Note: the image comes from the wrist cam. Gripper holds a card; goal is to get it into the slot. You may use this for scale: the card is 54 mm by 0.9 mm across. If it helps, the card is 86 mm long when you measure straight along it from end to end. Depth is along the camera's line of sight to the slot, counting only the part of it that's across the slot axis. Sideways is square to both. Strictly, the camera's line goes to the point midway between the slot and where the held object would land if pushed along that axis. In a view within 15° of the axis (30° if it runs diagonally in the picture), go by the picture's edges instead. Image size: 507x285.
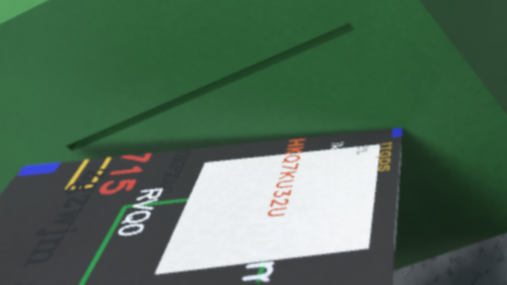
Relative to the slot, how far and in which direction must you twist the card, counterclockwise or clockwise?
Twist it 27° counterclockwise.
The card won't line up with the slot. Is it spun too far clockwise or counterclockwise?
It's spun 27° too far clockwise.
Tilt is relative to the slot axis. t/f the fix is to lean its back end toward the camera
false
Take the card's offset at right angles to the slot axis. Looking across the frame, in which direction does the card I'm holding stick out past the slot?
To the right.
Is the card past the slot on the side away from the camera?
Yes
